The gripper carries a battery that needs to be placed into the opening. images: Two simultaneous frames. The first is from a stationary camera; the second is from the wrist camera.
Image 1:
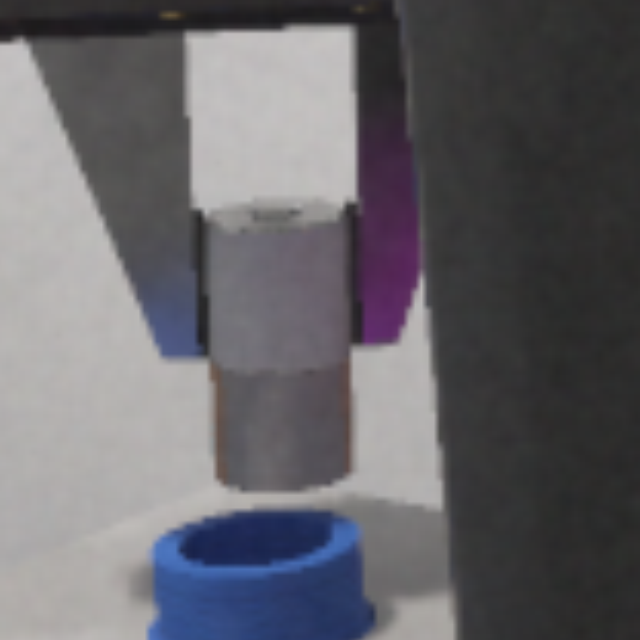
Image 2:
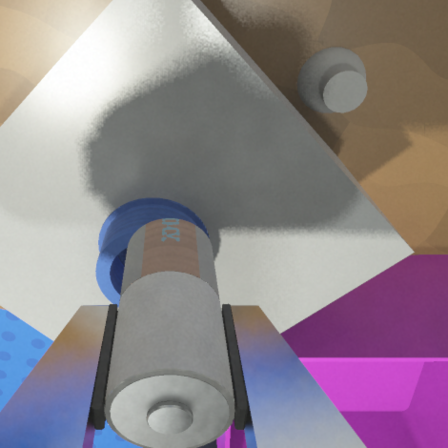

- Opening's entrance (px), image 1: (256, 541)
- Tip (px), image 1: (284, 472)
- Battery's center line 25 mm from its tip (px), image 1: (280, 344)
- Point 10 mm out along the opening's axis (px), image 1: (252, 488)
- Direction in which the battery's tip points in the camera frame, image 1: [0.00, 0.98, 0.17]
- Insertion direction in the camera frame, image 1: [0.03, 0.98, 0.17]
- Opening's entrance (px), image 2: (151, 276)
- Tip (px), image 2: (169, 253)
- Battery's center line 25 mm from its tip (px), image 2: (169, 316)
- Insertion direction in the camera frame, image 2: [0.03, -0.45, 0.89]
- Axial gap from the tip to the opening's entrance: 7.5 mm
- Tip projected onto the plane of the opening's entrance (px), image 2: (170, 238)
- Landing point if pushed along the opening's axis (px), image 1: (287, 510)
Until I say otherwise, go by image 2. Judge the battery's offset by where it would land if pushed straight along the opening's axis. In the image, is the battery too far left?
No
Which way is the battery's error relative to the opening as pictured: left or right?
Right
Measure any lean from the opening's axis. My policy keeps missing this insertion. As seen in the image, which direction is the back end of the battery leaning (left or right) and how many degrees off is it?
Right, 2 degrees
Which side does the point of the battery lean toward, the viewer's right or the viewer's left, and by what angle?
The viewer's left, 2°
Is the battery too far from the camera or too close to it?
Too close to the camera, by 16.1 mm.
